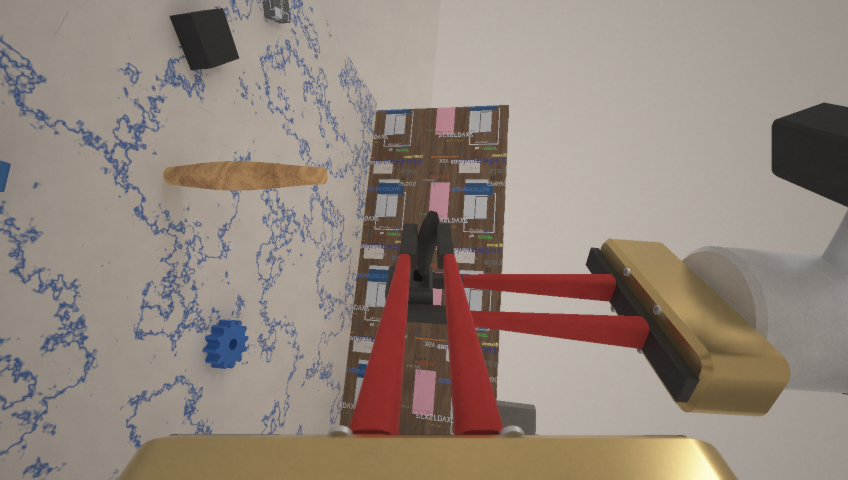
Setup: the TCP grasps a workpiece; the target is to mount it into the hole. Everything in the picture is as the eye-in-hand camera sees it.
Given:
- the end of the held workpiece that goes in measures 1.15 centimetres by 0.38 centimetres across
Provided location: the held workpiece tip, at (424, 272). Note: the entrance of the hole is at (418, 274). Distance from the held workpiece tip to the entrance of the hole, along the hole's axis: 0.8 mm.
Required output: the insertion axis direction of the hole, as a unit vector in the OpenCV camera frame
[0.01, 0.88, 0.47]

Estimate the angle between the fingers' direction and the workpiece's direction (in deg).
77

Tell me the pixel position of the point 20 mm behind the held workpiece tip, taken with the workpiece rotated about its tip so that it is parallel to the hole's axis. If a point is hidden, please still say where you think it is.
(424, 238)

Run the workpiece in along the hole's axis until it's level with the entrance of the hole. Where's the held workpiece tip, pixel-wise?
(424, 274)

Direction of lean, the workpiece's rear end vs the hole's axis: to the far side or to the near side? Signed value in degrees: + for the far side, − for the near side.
-12

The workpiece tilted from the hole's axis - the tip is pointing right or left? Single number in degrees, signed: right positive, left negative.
-4

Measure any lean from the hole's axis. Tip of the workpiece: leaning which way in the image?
Left

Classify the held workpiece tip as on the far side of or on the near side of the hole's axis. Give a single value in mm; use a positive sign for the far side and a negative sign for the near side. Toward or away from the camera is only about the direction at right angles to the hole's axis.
0.8

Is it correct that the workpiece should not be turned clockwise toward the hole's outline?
Yes
